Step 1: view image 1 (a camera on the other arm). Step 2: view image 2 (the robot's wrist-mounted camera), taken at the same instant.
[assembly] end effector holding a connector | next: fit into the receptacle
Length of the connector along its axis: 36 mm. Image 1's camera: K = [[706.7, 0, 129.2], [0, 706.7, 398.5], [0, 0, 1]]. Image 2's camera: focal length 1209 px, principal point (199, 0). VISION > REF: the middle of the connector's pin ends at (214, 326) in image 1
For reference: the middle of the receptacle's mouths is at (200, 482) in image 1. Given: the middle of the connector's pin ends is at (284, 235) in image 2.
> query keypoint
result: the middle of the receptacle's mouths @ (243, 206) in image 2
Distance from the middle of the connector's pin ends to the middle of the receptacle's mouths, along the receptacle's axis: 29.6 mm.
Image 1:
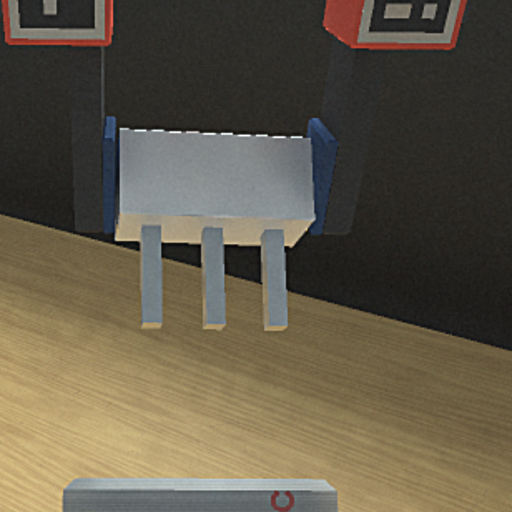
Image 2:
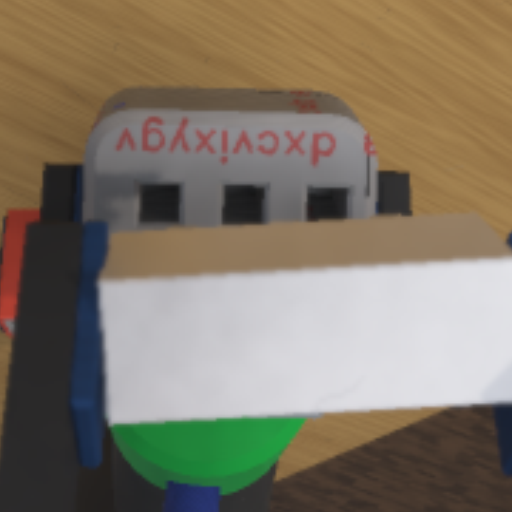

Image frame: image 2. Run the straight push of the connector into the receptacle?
Not yet. Twist the connector 5 degrees clockwise, as seen from its back end. Shift the connector 3.6 mm to the left and 4.6 mm toward the bottom of the picture. Then guide it straight in.

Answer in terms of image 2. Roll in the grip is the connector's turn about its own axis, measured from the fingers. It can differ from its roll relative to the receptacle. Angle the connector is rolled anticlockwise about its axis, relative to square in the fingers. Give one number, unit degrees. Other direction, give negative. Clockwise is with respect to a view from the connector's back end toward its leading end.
5
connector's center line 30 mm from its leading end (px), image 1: (210, 180)
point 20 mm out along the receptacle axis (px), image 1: (199, 371)
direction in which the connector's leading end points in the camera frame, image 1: [0.00, 0.98, -0.18]
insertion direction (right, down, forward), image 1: [-0.01, 0.99, -0.15]
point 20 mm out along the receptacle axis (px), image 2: (250, 249)
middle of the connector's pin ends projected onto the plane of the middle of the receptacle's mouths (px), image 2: (268, 174)
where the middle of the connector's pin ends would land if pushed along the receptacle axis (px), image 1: (216, 483)

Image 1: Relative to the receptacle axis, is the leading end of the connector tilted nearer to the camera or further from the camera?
nearer

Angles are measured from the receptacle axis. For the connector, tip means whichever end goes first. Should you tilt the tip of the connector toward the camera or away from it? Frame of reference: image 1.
away

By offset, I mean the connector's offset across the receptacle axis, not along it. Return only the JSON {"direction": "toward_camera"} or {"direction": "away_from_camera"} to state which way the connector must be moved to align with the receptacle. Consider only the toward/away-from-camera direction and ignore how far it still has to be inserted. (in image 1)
{"direction": "toward_camera"}
